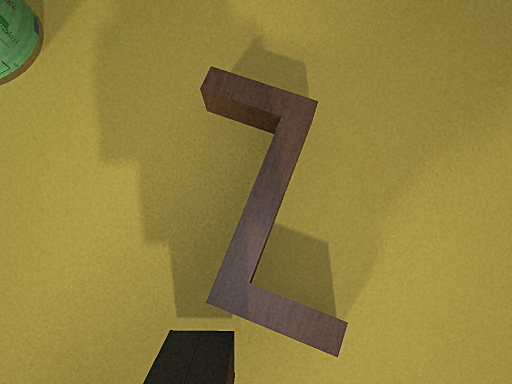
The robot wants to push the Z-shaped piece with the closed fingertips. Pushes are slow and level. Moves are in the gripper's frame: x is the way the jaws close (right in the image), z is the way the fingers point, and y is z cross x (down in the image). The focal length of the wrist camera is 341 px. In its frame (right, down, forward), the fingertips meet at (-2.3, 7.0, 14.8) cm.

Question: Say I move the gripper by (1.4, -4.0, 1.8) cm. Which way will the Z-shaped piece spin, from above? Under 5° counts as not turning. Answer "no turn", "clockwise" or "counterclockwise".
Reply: no turn
